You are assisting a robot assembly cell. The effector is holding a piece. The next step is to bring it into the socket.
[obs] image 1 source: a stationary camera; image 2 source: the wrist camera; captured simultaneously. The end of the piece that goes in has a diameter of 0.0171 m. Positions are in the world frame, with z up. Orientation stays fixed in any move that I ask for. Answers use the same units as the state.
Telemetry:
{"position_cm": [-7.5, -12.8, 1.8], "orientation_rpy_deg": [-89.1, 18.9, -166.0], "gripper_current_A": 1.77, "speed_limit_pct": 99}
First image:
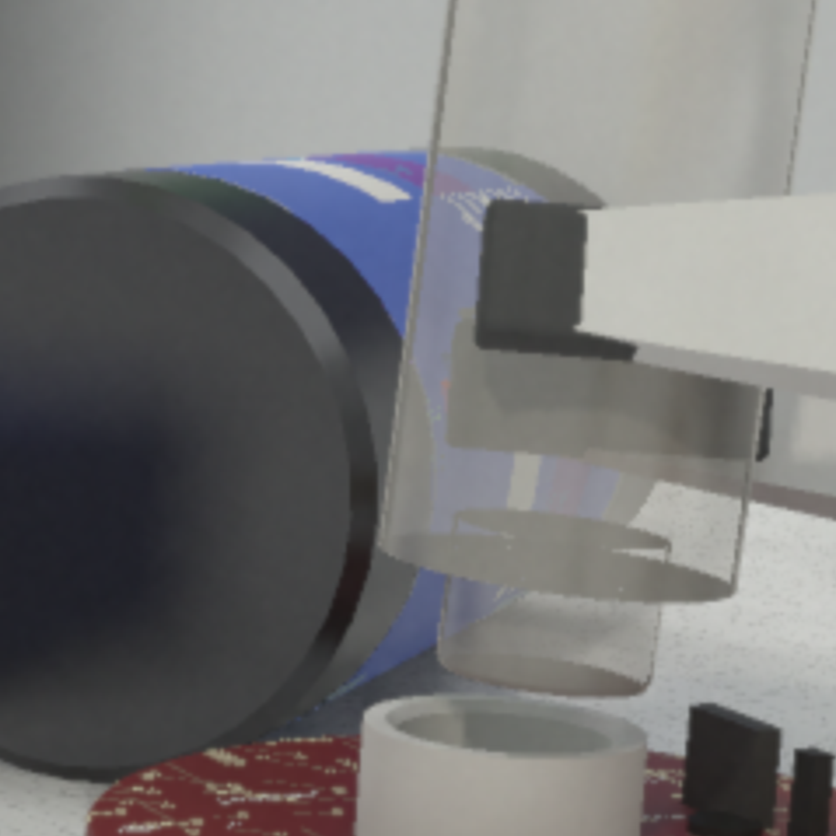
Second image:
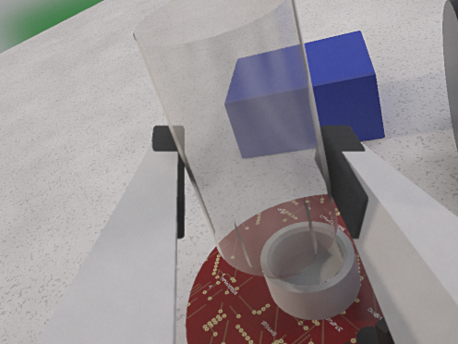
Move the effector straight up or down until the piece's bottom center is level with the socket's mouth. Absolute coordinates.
[-7.5, -12.8, 1.3]
